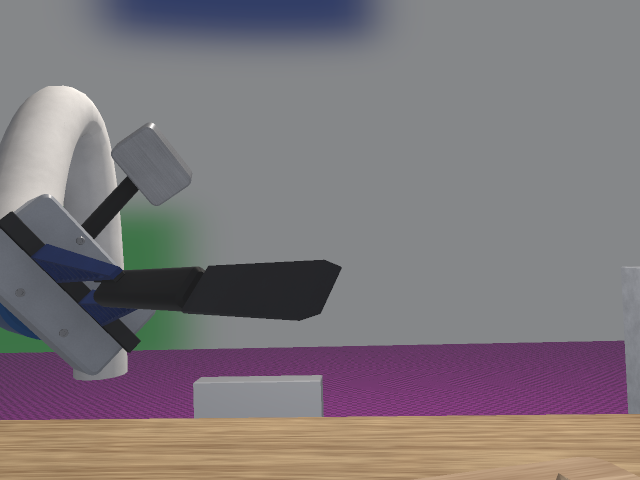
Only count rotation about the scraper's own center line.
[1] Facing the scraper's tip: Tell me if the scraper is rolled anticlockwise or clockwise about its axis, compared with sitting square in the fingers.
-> Anticlockwise
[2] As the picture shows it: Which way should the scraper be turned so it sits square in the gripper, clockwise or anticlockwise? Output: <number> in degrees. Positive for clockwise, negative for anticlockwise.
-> 11
